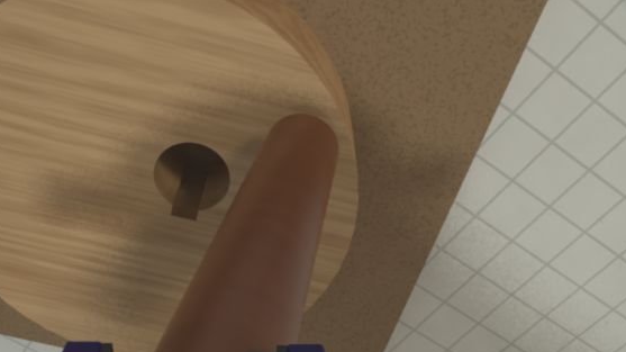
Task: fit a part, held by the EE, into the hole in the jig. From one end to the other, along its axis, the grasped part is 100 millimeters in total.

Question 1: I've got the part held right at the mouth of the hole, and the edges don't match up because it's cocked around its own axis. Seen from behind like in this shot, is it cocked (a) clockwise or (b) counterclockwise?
b
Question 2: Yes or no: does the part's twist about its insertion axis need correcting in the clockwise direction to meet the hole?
Yes
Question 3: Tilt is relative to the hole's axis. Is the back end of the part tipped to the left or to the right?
left
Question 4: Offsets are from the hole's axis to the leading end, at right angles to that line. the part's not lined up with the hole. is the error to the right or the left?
to the right
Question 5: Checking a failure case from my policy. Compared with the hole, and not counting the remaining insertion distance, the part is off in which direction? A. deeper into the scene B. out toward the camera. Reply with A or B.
B
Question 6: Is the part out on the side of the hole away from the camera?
No
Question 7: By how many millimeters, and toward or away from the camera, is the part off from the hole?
18 mm toward the camera.
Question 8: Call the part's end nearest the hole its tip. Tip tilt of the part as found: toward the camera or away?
As found, the tip is tilted 5° away from the camera.
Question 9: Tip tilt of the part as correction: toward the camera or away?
As correction, the tip should be tilted 5° toward the camera.
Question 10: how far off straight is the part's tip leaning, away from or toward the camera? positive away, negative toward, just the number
+5°
